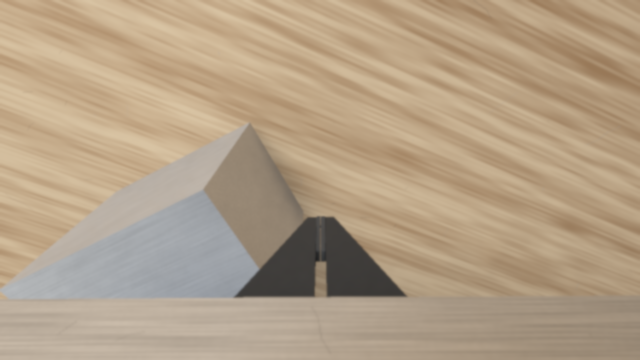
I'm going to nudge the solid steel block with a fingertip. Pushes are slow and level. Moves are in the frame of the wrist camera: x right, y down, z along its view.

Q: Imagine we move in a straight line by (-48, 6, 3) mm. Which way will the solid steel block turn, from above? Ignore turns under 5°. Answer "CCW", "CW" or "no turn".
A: CCW

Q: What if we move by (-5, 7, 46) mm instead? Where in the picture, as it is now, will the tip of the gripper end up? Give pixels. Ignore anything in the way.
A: (310, 225)

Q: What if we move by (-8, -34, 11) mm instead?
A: (298, 121)

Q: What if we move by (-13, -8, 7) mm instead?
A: (284, 197)

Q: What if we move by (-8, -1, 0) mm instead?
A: (295, 216)
